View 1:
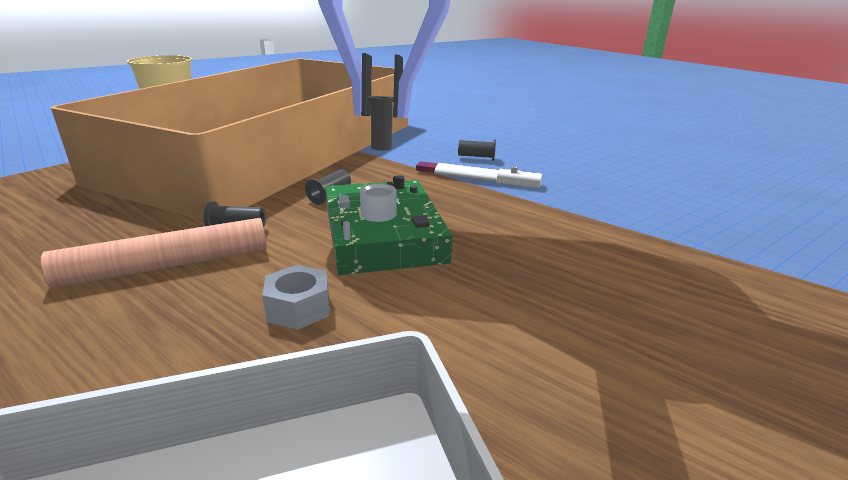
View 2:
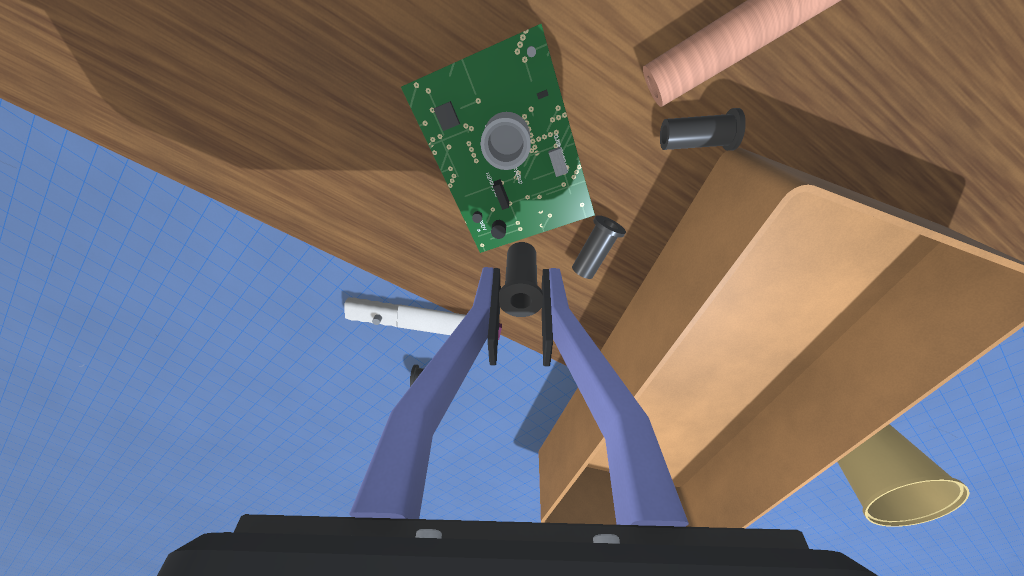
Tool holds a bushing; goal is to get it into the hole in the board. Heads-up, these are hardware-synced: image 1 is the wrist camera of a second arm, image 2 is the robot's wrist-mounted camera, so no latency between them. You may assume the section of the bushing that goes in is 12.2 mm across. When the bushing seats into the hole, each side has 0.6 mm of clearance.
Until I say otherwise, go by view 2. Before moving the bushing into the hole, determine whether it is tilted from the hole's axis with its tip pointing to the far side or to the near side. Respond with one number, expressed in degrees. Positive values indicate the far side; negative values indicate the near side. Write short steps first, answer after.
Tip at (521, 254)
20 mm back along its center line: (521, 285)
If it were straight, that would be at (521, 279)
The difference has a component of 5.9 px to the far side
At about 2.26 px/mm, that's 5.9 / 2.26 = 2.6 mm
Its tail end leans asin(2.6 / 20) = 7° that way, so its tip points to the near side
So: -7
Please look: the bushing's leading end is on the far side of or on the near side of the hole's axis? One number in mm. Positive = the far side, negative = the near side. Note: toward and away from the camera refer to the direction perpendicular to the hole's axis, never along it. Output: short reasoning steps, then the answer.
View 2: tip at (521, 254), hole at (505, 144)
View 1: tip at (381, 148), hole at (378, 190)
Let g be the gap along the axis, d the offset away from view 2's camera, and s the offset to the right in view 2
s ≈ 9.2 mm
In view 2 it looks 40.5 mm out along the axis: 0.23 g + 0.97 d - 0.13 s = 40.5
In view 1 it looks 24.0 mm out along the axis: 0.93 g + 0.36 d + 0.1 s = 24.0
Solving: g = 9.0 mm, d = 40.9 mm
So: +40.9
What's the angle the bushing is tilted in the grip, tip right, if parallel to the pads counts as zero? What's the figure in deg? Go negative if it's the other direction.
0
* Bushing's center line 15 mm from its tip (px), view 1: (381, 122)
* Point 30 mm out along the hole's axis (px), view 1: (376, 132)
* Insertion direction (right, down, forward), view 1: [-0.02, 0.88, 0.48]
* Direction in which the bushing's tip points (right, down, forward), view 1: [-0.04, 0.93, 0.36]
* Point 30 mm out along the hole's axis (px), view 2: (501, 167)
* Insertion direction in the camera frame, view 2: [0.03, -0.55, 0.84]
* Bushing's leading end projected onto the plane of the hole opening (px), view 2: (521, 244)
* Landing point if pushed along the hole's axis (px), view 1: (381, 163)
